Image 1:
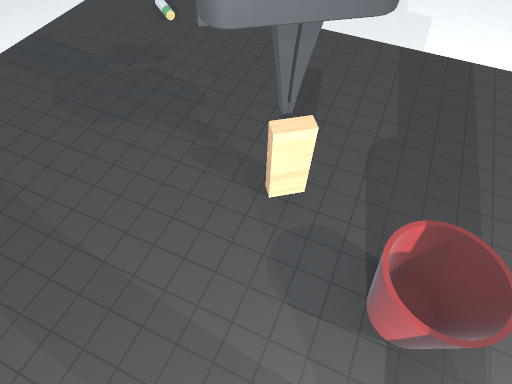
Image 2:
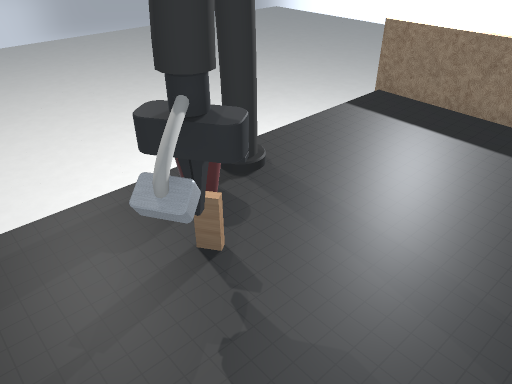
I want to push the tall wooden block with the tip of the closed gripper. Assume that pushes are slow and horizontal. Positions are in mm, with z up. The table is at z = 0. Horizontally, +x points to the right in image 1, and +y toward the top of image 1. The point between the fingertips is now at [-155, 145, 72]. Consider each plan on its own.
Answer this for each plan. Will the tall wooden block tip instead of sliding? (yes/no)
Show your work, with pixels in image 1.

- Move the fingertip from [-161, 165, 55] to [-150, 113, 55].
Center of mass: [288, 160]
Path: [275, 112] to [291, 156]
The push is 55 mm up, and the edge of the base is 7 mm past the center of mass.
Tipping takes table friction over about 0.1, and most tables have more.
Answer: yes

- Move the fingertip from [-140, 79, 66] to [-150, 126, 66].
Center of mass: [288, 160]
Path: [310, 181] to [292, 133]
The push is 66 mm up, and the edge of the base is 7 mm past the center of mass.
Tipping takes table friction over about 0.1, and most tables have more.
Answer: yes
